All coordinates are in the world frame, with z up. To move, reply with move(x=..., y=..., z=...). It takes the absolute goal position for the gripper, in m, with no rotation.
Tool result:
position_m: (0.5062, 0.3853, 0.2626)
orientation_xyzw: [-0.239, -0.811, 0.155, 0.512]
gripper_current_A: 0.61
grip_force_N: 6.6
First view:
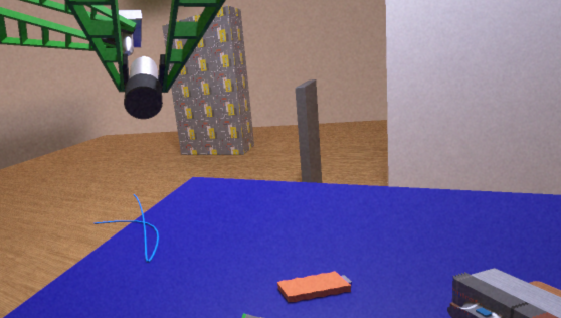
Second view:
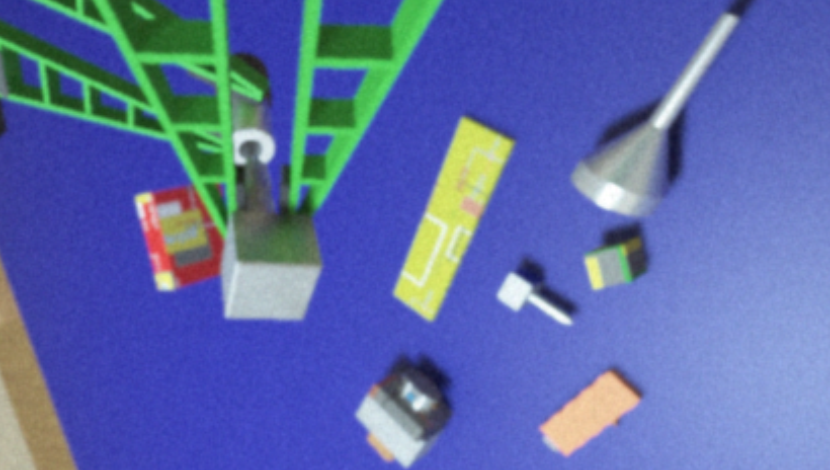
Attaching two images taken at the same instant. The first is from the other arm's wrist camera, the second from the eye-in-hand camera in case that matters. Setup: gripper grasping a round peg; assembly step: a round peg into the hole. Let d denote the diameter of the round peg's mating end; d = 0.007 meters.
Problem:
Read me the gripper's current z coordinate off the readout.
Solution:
0.2626 m

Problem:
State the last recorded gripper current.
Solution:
0.61 A
